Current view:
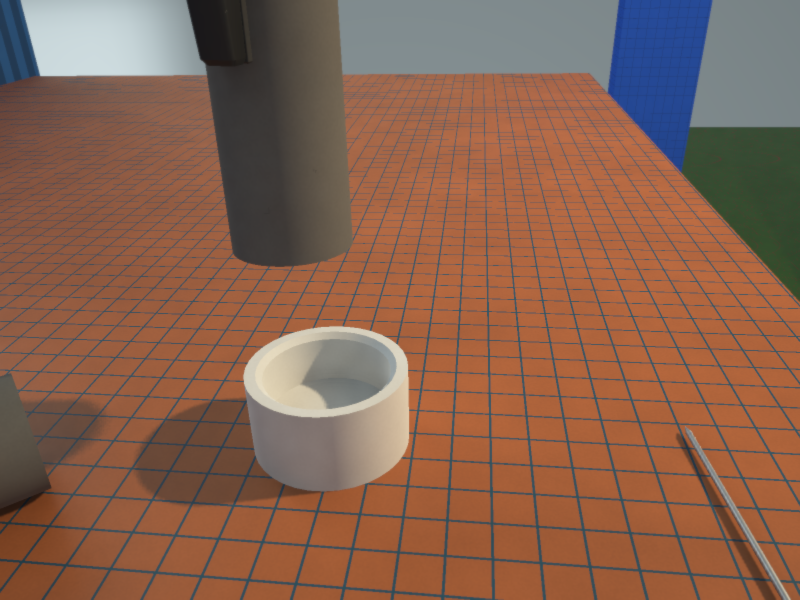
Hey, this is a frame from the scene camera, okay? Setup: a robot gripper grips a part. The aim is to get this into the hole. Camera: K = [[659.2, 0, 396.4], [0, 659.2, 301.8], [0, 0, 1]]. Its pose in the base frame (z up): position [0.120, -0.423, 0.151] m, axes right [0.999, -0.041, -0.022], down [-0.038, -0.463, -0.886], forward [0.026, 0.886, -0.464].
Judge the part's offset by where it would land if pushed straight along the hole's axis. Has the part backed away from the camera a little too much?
Yes
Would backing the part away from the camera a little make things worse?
Yes
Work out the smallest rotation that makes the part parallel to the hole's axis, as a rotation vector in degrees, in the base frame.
[2, 0, 0]
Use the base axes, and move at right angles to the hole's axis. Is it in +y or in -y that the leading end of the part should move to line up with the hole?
-y
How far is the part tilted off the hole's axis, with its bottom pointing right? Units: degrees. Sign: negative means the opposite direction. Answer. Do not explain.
0.1
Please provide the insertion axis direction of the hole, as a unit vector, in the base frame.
[0.00, 0.00, -1.00]
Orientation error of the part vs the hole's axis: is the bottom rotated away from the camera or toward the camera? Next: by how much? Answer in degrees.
Toward, 2.5°
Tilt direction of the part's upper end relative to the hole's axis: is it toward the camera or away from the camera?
Away
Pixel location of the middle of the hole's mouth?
(326,366)
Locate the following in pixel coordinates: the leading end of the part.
(293,244)
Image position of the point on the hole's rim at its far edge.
(322,334)
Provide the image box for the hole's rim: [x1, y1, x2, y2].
[261, 334, 390, 405]
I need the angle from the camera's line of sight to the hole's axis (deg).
57.1°
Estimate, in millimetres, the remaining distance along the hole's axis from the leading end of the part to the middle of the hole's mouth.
39.3 mm
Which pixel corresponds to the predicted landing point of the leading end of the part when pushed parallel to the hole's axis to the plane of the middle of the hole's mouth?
(303,347)
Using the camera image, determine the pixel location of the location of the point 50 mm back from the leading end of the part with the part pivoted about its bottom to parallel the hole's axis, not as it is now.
(277,85)
